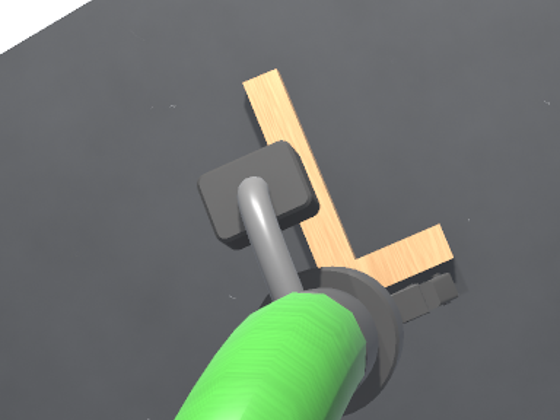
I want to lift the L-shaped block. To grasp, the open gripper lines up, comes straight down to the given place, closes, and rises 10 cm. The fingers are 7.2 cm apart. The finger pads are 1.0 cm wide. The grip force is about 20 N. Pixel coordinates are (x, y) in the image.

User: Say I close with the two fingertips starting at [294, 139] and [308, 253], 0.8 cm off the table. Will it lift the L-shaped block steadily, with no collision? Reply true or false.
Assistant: false
